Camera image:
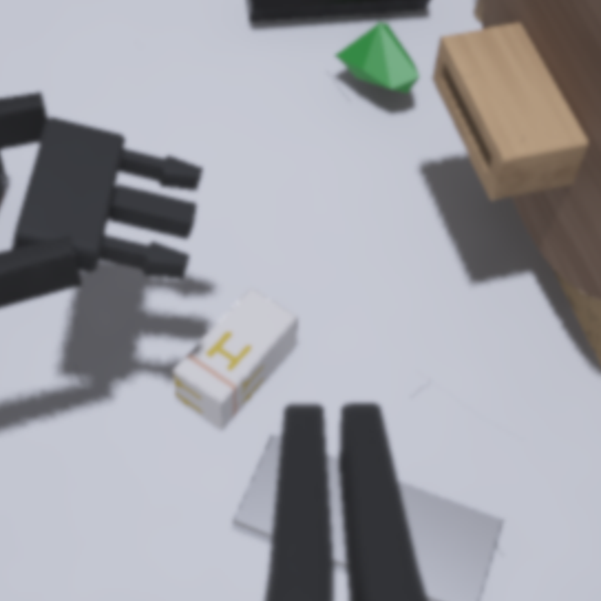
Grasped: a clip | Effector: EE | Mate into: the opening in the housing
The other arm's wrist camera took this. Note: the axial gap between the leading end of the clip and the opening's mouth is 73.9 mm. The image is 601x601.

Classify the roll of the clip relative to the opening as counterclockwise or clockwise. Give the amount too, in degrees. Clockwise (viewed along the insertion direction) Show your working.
Across its leading end, its midline runs from [185, 272] to [200, 174]
Matched to the opening, that would run from [185, 273] to [201, 173]
So it's rolled about 1° counterclockwise
Final answer: 1° counterclockwise
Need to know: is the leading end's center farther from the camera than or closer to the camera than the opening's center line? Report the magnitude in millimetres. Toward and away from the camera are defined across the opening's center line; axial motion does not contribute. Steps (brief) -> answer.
Leading end at [193, 221], opening at [465, 116]
Gap along the axis ≈ 73.9 mm
Pushed straight in, it lands at [498, 163]
Its miss has a component of 24.7 px closer to the camera
Scale that way ≈ 1.52 px/mm
Offset = 24.7 / 1.52 = 16.2 mm
Final answer: 16.2 mm closer
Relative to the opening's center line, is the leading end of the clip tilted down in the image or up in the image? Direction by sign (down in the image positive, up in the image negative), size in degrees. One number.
24
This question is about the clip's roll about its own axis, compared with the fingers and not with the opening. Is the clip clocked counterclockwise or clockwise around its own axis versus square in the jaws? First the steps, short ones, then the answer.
Across its leading end, its midline runs from [185, 272] to [200, 174]
Square in the fingers, that would run from [186, 270] to [200, 176]
So it's rolled about 3° clockwise
Final answer: Clockwise
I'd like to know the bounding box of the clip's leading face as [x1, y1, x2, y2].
[182, 166, 203, 280]
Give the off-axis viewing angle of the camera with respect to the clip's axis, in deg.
85
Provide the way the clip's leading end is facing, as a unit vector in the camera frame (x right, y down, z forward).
[0.96, 0.23, 0.15]
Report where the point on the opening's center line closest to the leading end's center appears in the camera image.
[176, 170]
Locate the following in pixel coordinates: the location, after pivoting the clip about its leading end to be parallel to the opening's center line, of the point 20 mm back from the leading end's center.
[106, 238]
